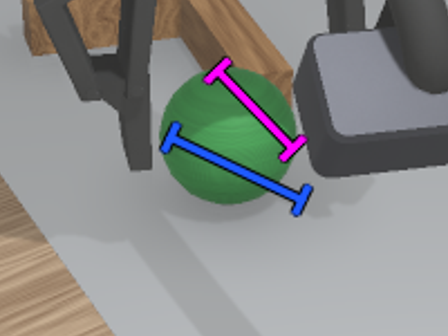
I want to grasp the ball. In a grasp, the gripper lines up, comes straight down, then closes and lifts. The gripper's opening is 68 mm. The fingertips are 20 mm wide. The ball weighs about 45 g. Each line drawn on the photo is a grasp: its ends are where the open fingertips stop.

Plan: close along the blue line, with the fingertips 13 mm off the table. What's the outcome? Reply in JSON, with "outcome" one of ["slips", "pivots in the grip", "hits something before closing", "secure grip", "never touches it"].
{"outcome": "secure grip"}
